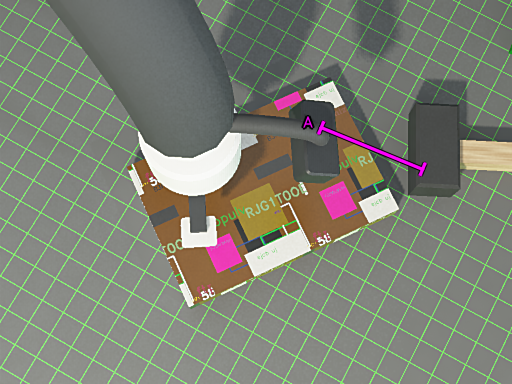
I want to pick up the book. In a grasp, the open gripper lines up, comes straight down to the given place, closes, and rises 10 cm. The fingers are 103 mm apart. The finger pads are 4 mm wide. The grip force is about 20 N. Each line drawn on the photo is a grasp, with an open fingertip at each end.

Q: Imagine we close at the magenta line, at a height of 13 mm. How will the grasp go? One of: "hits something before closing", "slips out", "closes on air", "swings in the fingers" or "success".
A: hits something before closing
